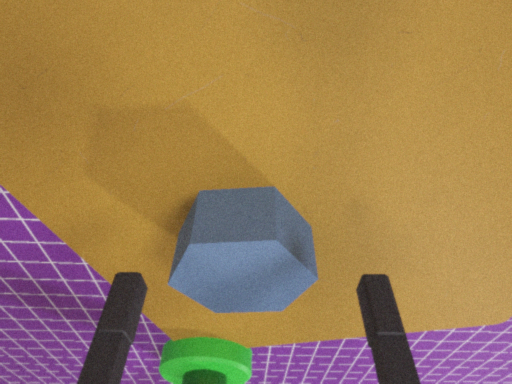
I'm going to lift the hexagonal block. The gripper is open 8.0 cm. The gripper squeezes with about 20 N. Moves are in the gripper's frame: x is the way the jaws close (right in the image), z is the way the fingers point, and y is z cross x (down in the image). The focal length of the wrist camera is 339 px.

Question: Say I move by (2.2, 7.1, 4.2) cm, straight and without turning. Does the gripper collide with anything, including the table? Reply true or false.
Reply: true

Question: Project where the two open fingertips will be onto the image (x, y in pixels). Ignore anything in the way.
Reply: (225, 281) and (356, 282)

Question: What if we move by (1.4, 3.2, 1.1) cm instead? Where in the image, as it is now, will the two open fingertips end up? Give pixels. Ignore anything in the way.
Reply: (196, 295) and (368, 297)

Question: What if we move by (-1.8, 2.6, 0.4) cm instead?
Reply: (121, 303) and (303, 304)

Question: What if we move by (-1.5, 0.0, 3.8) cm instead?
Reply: (133, 206) and (309, 207)

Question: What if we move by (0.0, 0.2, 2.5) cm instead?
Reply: (160, 231) and (345, 232)

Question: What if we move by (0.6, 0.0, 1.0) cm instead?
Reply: (167, 258) and (369, 259)

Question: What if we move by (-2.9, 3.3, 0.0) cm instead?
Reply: (98, 318) and (277, 320)
